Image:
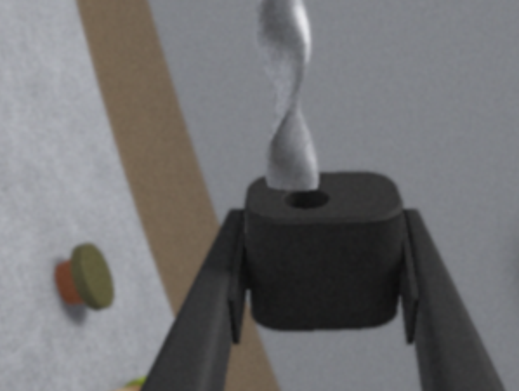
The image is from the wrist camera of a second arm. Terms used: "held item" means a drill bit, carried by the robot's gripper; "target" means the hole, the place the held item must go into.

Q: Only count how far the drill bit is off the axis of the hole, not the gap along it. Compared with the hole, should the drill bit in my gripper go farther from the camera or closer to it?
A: It should go farther from the camera.

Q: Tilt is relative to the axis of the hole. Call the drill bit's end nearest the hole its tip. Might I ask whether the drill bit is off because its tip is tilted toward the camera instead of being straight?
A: Yes

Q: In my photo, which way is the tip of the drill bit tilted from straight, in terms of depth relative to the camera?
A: Toward the camera

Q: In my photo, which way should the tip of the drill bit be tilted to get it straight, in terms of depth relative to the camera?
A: Away from the camera

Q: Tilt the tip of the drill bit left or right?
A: Left

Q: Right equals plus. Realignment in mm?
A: 2.1 mm
